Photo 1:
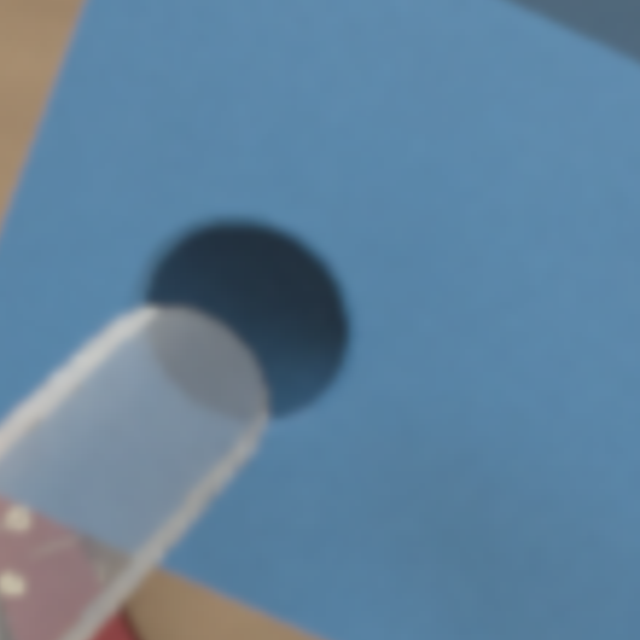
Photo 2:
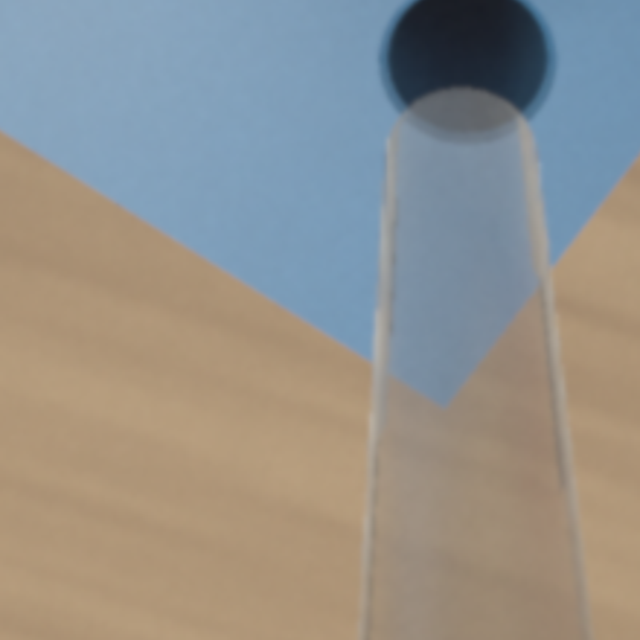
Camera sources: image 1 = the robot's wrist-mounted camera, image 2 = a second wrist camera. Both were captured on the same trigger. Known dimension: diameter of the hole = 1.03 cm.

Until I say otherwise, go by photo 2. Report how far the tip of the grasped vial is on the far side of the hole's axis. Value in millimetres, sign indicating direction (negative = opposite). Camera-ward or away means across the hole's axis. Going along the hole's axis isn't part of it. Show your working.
Photo 2: leading end at [461, 153], hole at [467, 61]
Photo 1: leading end at [179, 391], hole at [243, 325]
Let g be the gap along the axis, d the offset away from photo 2's camera, and s the offset to the right in photo 2
s ≈ -0.6 mm
In photo 2 it looks 5.2 mm out along the axis: 0.37 g + 0.93 d + 0.01 s = 5.2
In photo 1 it looks 4.3 mm out along the axis: 0.37 g - 0.5 d + 0.78 s = 4.3
Solving: g = 13.3 mm, d = 0.3 mm
Answer: 0.3

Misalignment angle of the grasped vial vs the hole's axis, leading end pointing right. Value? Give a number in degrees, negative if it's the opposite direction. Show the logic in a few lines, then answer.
Leading end at [461, 153]
30 mm back along its center line: [469, 443]
If it were straight, that would be at [469, 443]
The difference has a component of 0.0 px right
At about 23.11 px/mm, that's 0.0 / 23.11 = 0.0 mm
Its rear end leans asin(0.0 / 30) = 0° that way
Answer: 0
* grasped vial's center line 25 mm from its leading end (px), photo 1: [11, 563]
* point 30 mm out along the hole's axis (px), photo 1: [60, 512]
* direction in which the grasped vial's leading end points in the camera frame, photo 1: [0.03, -0.37, 0.93]
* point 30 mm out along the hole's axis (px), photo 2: [477, 288]
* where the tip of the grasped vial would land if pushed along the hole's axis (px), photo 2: [458, 66]
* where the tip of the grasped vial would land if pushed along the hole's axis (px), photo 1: [253, 317]
